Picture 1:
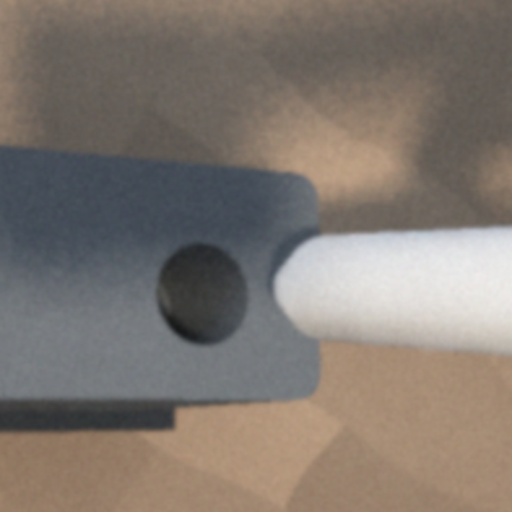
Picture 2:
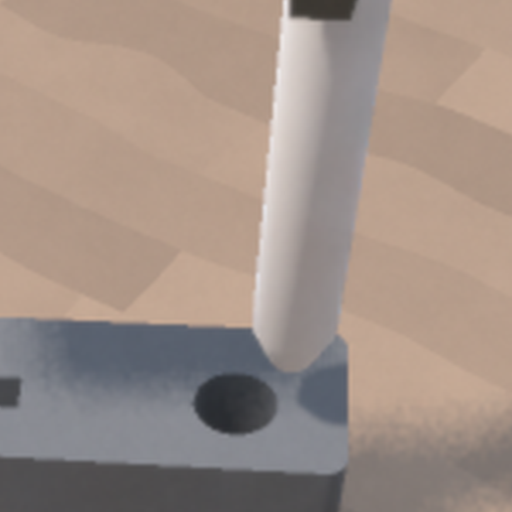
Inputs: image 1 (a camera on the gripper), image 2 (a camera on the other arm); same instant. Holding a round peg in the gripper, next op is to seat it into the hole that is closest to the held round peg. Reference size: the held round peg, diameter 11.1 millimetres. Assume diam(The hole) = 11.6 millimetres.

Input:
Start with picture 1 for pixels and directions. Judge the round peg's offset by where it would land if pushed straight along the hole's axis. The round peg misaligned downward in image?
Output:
Yes
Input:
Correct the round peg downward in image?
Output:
No
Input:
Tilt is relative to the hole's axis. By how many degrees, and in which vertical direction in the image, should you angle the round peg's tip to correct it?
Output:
5.9° down
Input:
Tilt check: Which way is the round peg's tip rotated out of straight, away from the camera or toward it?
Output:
The tip is rotated 1.7° away from the camera.
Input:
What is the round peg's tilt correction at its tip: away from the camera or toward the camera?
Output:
The tip needs 1.7° toward the camera.
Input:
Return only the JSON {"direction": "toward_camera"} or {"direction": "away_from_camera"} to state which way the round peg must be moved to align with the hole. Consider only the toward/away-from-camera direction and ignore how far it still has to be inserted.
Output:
{"direction": "toward_camera"}
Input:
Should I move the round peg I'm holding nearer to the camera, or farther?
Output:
I should move it nearer.
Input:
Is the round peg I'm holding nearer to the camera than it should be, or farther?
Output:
It's farther than it should be.
